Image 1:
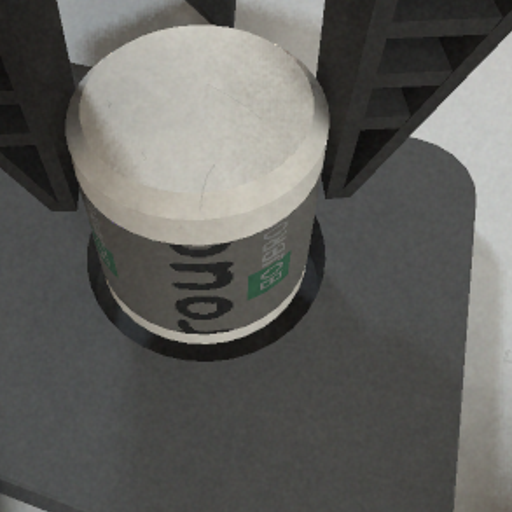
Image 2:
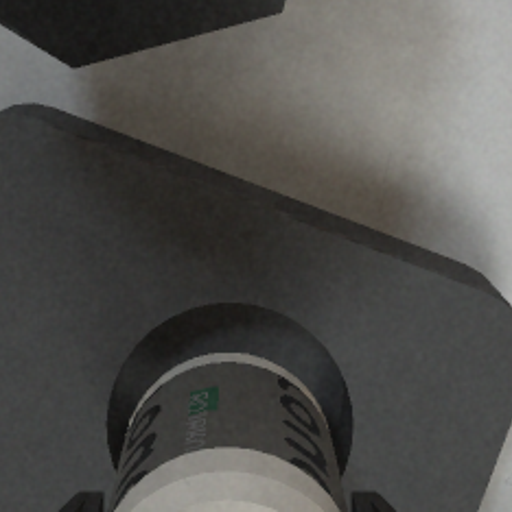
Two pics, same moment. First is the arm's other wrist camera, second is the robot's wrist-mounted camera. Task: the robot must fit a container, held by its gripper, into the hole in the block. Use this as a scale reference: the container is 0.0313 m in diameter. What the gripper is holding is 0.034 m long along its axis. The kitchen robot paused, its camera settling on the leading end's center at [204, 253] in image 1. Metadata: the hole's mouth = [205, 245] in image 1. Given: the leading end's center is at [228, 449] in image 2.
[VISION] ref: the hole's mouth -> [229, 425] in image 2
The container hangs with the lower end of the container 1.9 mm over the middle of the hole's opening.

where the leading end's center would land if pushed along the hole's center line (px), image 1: [205, 259]
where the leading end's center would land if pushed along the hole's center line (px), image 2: [228, 442]
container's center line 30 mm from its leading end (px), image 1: [197, 122]
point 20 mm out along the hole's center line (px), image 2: [230, 507]
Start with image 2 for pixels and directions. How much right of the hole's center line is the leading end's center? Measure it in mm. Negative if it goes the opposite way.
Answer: 0
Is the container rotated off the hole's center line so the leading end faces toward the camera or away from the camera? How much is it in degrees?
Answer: 0°
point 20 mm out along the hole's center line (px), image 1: [202, 167]
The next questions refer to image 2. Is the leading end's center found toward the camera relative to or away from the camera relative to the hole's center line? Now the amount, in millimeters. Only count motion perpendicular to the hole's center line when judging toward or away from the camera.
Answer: away, 3 mm
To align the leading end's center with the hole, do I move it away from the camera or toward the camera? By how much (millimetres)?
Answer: toward, 3 mm
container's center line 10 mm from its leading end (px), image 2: [228, 489]
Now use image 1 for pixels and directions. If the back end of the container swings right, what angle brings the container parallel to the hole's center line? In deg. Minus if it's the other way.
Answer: 0
